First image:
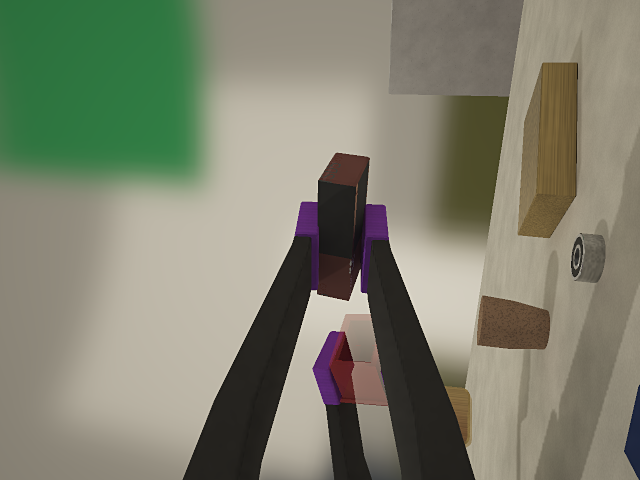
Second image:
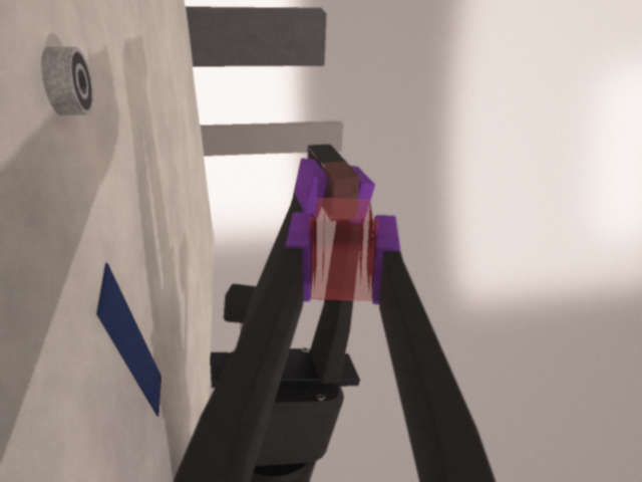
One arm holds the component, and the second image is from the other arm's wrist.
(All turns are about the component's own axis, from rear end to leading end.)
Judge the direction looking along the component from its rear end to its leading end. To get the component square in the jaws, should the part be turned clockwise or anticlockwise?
anticlockwise
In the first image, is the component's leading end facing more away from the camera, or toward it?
away
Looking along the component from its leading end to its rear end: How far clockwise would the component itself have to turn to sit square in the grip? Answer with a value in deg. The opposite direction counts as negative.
13
